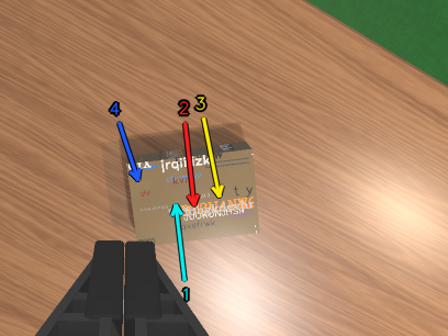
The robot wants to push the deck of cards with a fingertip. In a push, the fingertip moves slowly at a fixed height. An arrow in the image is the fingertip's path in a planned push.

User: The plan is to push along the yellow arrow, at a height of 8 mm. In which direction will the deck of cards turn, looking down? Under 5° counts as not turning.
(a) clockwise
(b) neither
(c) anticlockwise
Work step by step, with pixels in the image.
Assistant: The push goes from (203, 118) to (219, 195).
In the image, it goes mostly down.
The center of mass is at (192, 193).
The push's line passes right of the center of mass.
Pushing down, right of the center of mass, turns it clockwise.
Answer: a
